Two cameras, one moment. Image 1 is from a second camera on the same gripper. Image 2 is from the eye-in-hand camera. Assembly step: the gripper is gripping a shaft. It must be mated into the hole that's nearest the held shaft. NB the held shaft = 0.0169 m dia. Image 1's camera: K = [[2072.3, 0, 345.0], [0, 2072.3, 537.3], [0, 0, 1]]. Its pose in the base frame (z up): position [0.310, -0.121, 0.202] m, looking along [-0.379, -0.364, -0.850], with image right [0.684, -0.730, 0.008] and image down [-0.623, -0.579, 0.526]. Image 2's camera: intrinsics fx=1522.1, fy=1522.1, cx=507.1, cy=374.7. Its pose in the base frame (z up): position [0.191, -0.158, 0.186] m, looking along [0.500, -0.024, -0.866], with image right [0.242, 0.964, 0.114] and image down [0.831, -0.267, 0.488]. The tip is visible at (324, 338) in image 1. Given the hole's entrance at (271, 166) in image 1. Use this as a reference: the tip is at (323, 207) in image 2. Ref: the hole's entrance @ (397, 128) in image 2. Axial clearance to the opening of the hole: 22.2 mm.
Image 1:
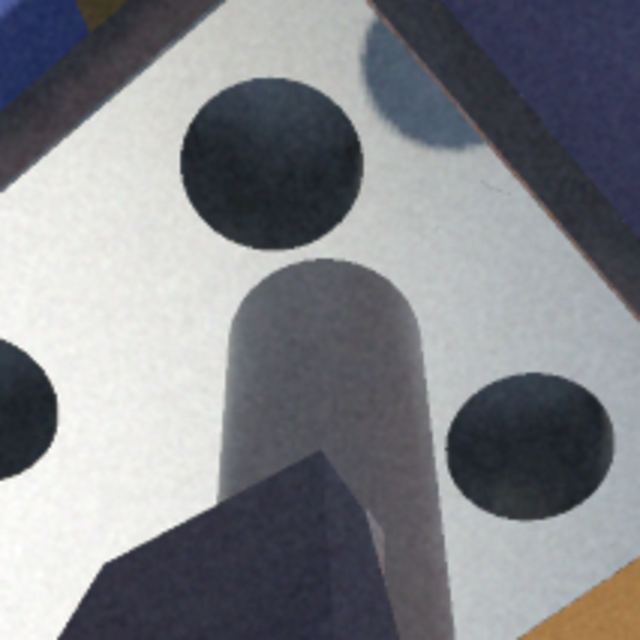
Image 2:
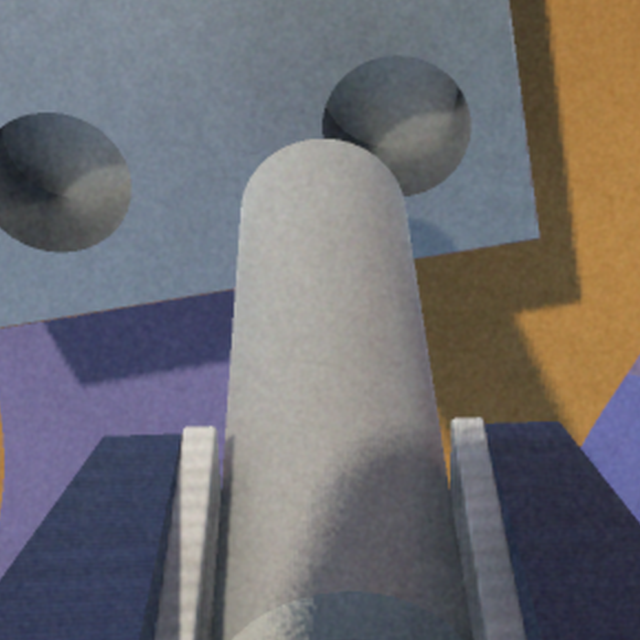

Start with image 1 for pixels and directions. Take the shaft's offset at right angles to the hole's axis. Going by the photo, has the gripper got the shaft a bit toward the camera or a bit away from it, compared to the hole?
A bit away from the camera, 7.0 mm.

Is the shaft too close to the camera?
No.

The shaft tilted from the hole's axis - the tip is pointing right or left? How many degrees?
left, 0.6 deg

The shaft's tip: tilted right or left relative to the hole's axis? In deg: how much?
left, 0.6 deg

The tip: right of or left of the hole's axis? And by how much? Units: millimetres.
right, 5.3 mm

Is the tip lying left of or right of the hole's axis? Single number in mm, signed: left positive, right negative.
-5.3
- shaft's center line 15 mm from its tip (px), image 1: (326, 417)
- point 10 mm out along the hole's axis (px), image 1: (269, 207)
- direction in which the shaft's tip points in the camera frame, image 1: [-0.02, -0.51, 0.86]
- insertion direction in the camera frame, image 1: [-0.01, -0.53, 0.85]
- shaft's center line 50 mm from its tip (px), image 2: (335, 476)
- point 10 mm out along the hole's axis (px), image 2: (401, 159)
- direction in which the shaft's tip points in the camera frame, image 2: [-0.12, -0.50, 0.86]
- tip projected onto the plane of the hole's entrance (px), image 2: (321, 133)
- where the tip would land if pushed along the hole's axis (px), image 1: (324, 236)
